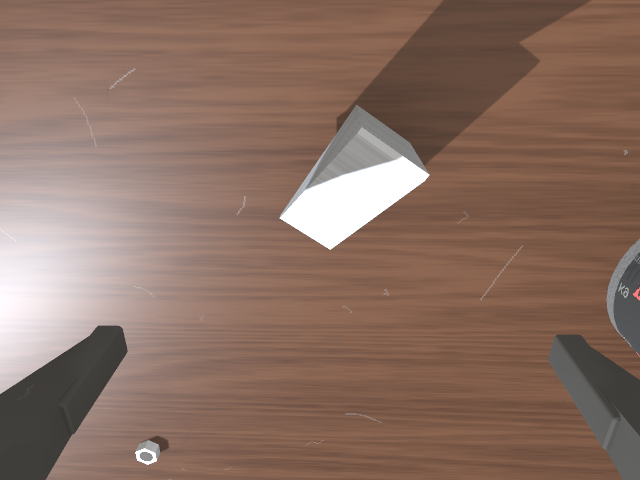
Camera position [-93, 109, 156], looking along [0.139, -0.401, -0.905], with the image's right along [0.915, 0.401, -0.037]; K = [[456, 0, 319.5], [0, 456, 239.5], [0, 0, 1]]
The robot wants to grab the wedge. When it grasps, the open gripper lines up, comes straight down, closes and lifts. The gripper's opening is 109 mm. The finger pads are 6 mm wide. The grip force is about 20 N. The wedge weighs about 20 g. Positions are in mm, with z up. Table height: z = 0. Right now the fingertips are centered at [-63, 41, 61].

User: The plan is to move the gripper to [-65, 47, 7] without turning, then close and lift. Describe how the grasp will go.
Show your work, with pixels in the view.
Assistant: Open fingertips: [188, 233] and [492, 237]
Their height above the table: 7 mm
Way in: clear.
The fingers overlap it by 5 mm from their tips.
They meet a corner or a slope.
That's too steep for friction to hold.
Answer: It slips out of the fingers as they lift.

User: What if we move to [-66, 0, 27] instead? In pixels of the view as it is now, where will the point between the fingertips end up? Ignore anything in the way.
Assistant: [282, 364]

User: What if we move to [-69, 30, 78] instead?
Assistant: [290, 416]

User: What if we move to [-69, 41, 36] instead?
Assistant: [318, 285]

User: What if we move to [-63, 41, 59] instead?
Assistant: [333, 340]

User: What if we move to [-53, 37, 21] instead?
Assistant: [357, 288]

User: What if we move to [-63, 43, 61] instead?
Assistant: [336, 339]

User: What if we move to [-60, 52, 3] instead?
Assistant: [357, 224]

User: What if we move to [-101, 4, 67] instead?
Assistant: [146, 410]
